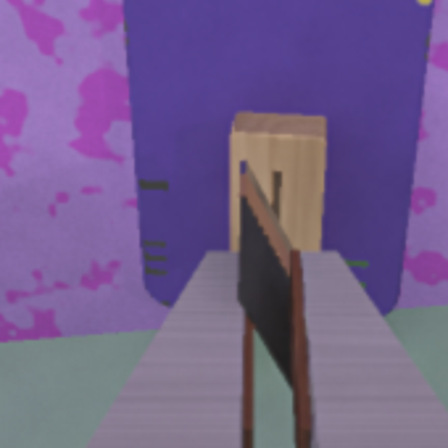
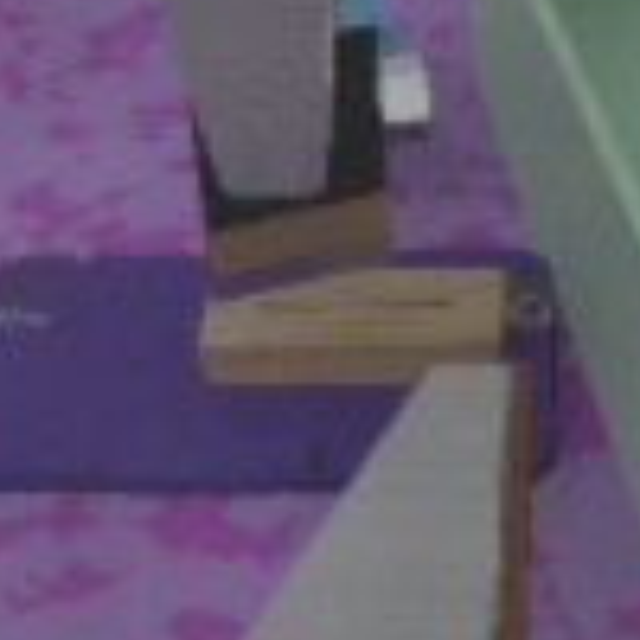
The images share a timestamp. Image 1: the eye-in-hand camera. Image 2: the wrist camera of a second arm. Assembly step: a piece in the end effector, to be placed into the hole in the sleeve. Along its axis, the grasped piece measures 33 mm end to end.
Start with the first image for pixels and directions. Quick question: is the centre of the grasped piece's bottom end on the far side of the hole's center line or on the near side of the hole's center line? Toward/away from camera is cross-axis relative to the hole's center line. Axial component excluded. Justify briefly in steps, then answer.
The first image: leading end at (273, 217), hole at (275, 232)
The second image: leading end at (304, 280), hole at (353, 303)
Let g be the gap along the axis, d the offset away from the first image's camera, and s the offset to the right in the first image
s ≈ -0.6 mm
In the first image it looks -2.4 mm out along the axis: 0.61 g + 0.79 d = -2.4
In the second image it looks 3.5 mm out along the axis: 0.81 g - 0.12 d + 0.58 s = 3.5
Solving: g = 3.9 mm, d = -6.0 mm
So: Near side
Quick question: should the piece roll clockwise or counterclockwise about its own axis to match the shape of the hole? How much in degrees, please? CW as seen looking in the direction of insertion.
25° clockwise
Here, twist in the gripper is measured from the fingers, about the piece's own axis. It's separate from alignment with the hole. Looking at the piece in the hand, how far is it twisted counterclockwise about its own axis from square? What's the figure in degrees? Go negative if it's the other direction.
+25
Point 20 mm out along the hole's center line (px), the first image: (265, 312)
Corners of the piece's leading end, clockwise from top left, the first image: (240, 161), (246, 159), (305, 269), (299, 271)
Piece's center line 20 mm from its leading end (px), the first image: (276, 298)
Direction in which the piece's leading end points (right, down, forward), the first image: [-0.02, -0.51, 0.86]
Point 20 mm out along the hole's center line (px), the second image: (341, 172)
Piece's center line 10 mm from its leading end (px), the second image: (297, 211)
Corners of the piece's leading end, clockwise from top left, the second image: (213, 300), (391, 256), (394, 260), (215, 304)
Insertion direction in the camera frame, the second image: [-0.01, 0.86, 0.51]
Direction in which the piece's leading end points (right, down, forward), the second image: [0.01, 0.90, 0.43]
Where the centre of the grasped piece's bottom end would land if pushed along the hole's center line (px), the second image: (307, 304)
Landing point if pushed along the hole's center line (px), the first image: (275, 204)
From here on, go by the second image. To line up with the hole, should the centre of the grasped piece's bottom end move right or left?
Right
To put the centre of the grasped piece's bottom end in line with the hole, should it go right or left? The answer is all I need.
Right
